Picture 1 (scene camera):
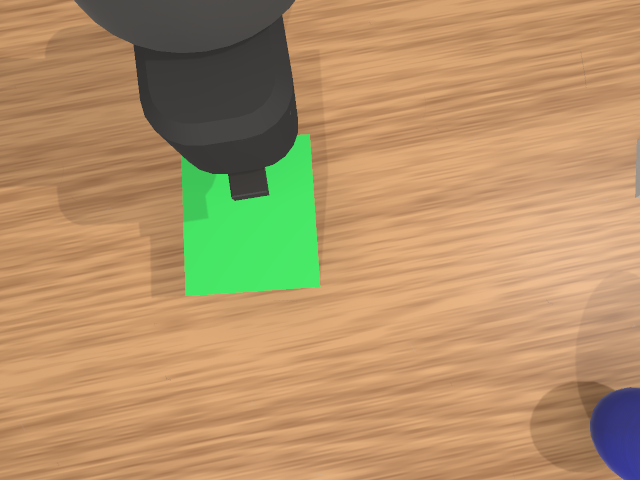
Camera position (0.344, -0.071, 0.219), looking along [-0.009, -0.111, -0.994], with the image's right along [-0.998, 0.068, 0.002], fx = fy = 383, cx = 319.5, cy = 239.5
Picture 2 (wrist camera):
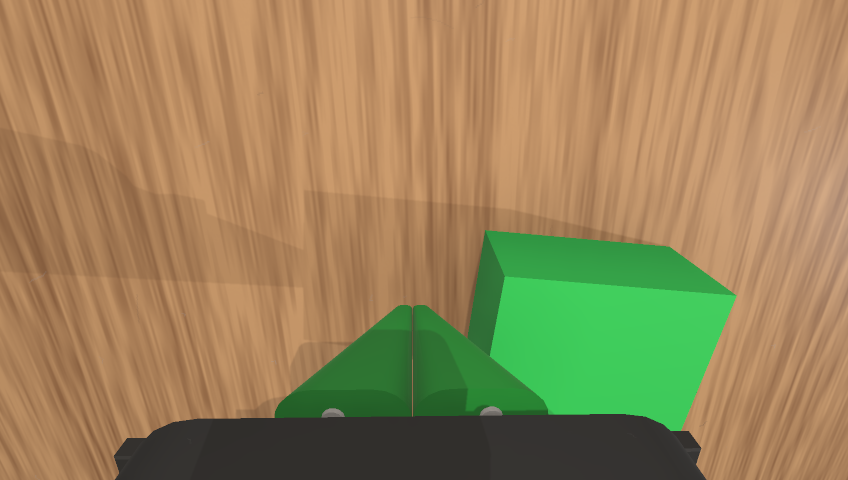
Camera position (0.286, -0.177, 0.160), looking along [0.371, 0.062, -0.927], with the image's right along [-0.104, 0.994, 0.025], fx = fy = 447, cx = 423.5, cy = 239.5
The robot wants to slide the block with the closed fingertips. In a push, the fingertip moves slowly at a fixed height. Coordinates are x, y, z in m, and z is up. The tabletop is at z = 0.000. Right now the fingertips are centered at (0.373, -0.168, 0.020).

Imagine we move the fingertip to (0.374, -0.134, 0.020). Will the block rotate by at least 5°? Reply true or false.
false

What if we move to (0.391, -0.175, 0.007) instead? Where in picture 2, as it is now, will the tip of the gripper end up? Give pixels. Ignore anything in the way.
(390, 337)

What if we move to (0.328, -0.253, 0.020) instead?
(159, 172)

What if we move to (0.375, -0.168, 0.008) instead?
(411, 304)

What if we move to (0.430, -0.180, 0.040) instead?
(366, 476)

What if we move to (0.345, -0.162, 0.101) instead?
(465, 427)
